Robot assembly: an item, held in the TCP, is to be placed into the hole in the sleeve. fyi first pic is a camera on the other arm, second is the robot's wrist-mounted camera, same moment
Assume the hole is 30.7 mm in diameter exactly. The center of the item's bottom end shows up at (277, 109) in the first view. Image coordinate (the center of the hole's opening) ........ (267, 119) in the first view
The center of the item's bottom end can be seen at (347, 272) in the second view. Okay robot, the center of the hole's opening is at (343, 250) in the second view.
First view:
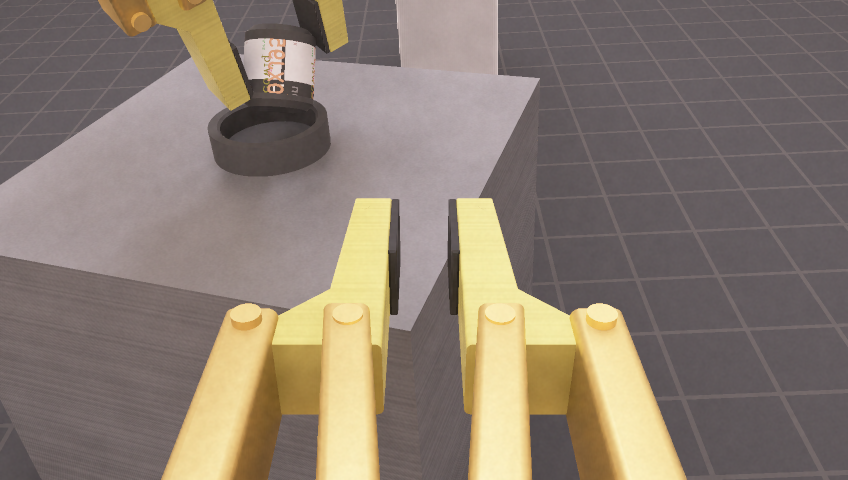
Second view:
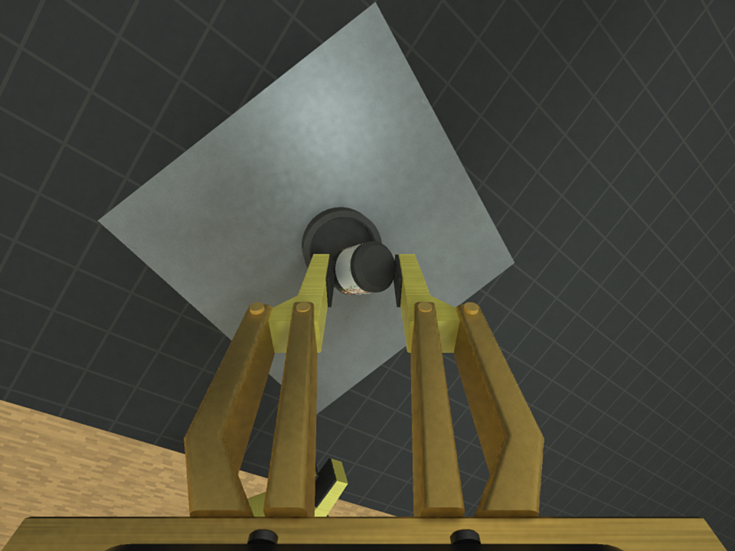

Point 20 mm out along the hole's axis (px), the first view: (256, 60)
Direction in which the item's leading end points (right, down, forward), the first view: [-0.05, 1.00, 0.05]
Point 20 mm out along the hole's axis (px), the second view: (352, 263)
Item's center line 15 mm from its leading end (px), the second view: (365, 268)
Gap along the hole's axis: 6.4 mm
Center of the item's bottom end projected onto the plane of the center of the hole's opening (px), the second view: (344, 267)
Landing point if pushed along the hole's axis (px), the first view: (280, 128)
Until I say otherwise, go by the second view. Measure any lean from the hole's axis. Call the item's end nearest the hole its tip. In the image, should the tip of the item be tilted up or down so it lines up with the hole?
up
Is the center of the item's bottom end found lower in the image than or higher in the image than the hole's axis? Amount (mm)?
8.6 mm lower
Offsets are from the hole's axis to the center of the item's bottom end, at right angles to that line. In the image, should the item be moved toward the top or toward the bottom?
Top
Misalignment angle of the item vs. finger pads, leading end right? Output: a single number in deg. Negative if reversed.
-35
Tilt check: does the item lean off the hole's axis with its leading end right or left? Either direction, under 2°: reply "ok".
Left
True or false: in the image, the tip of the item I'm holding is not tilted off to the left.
False
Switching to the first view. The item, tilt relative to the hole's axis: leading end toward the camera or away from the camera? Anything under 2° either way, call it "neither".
Toward
